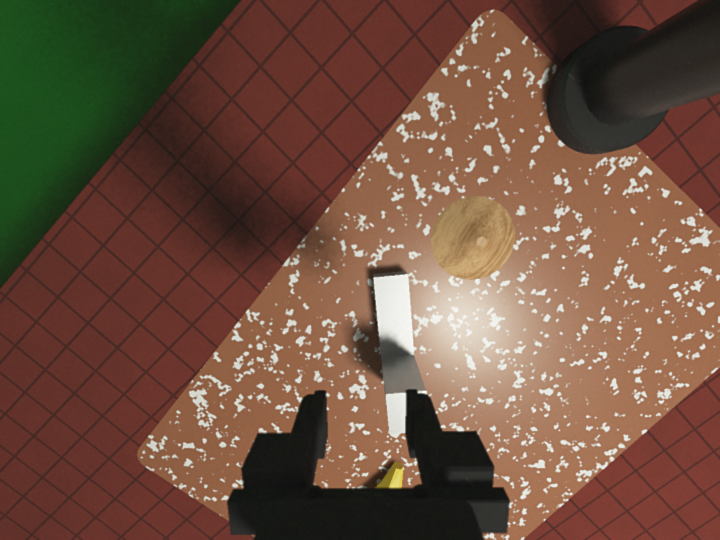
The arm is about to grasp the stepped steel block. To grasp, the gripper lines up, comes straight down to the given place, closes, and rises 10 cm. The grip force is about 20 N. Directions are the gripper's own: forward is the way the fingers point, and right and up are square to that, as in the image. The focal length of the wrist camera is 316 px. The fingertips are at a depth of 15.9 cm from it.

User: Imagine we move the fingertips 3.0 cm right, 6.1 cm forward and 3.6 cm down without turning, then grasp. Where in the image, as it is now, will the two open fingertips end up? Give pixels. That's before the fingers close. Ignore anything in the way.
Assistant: (381, 403) and (436, 402)

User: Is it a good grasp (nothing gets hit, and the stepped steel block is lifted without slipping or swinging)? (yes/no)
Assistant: no

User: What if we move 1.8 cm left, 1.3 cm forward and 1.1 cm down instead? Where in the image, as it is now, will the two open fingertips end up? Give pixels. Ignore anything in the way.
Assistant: (298, 415) and (369, 415)

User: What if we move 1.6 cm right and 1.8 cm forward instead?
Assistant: (359, 392) and (429, 391)
